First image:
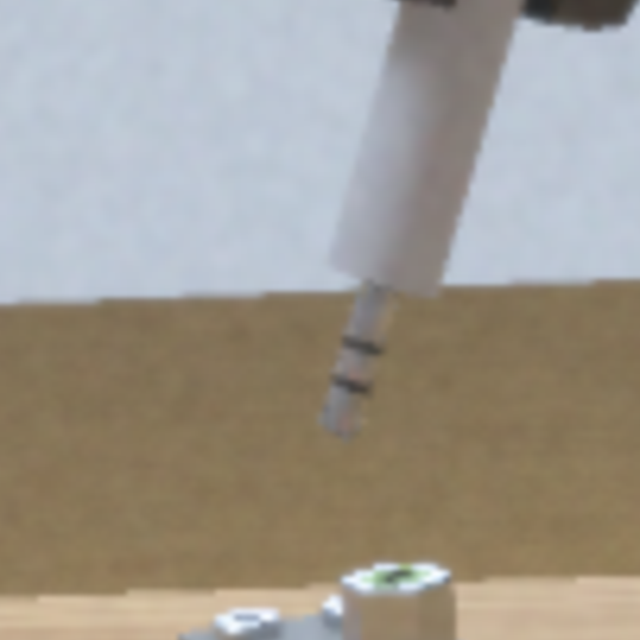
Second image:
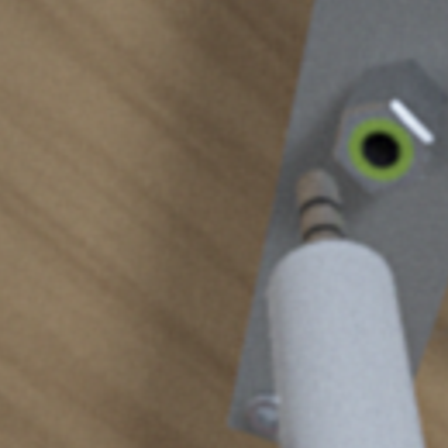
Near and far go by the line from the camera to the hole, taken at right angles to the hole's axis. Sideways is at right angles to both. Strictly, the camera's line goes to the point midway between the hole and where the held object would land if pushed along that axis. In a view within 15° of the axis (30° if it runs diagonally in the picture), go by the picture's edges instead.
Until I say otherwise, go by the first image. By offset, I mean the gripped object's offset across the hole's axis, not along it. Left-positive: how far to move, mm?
-4.3 mm

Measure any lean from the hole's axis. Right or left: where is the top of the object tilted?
right

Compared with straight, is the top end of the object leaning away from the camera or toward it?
Away
